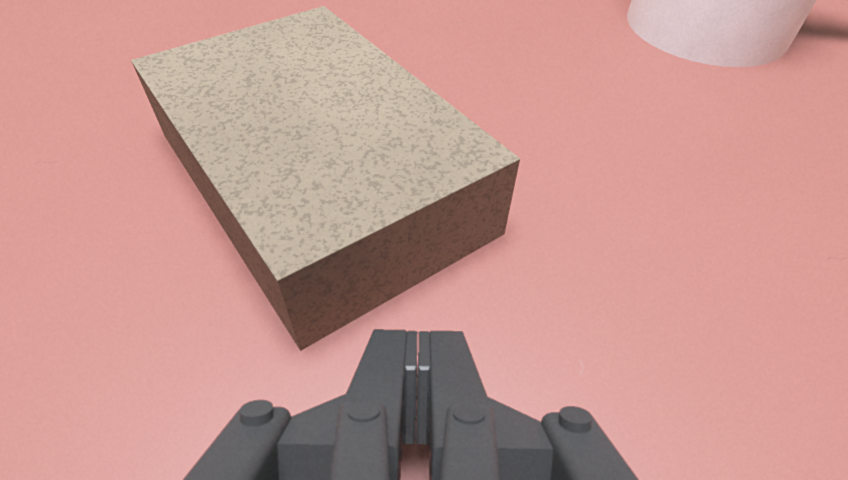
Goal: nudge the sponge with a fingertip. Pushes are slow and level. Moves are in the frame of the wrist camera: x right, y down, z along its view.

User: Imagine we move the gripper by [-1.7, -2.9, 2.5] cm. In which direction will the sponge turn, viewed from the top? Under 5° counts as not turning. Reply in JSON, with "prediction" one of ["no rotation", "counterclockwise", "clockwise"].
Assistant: {"prediction": "no rotation"}

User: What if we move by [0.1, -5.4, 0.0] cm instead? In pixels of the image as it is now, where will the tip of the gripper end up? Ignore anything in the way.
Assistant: [423, 113]
